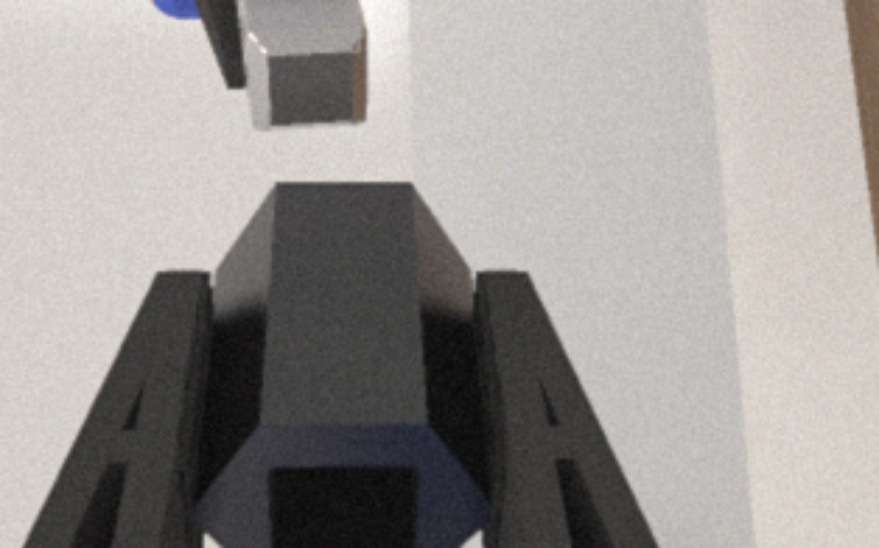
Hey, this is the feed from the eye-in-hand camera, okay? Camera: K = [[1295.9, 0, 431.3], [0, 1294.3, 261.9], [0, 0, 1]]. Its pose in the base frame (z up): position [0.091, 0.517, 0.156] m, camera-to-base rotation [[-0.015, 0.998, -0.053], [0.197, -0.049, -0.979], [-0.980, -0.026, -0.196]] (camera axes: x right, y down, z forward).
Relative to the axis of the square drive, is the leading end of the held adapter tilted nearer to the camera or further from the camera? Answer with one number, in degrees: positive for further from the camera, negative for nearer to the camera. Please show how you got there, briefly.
If it were straight, the held adapter would be seen about 42° from end-on
It's seen about 41° from end-on
Its tail end leans 42 - 41 = 1° nearer to the camera, so its leading end points further from the camera
Final answer: 1
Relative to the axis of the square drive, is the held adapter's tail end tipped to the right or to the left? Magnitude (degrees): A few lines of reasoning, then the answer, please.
Leading end at [344, 268]
30 mm back along its center line: [343, 488]
If it were straight, that would be at [384, 485]
The difference has a component of 40.5 px to the left
At about 11.14 px/mm, that's 40.5 / 11.14 = 3.6 mm
Its tail end leans asin(3.6 / 30) = 7° that way, so its leading end points to the right
Final answer: 7 degrees left
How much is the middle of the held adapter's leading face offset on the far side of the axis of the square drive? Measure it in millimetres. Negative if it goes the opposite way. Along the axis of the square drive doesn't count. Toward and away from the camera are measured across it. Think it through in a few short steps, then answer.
Leading end at [344, 268], square drive at [310, 89]
Gap along the axis ≈ 11.8 mm
Pushed straight on, it lands at [331, 200]
Its miss has a component of 112.6 px further from the camera
Scale that way ≈ 7.34 px/mm
Offset = 112.6 / 7.34 = 15.3 mm
Final answer: 15.3
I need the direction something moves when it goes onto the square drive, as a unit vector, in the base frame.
[-0.69, -0.72, 0.04]
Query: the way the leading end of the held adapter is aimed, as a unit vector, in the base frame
[-0.70, -0.71, -0.08]
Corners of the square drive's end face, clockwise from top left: [259, 49], [360, 44], [359, 127], [263, 133]
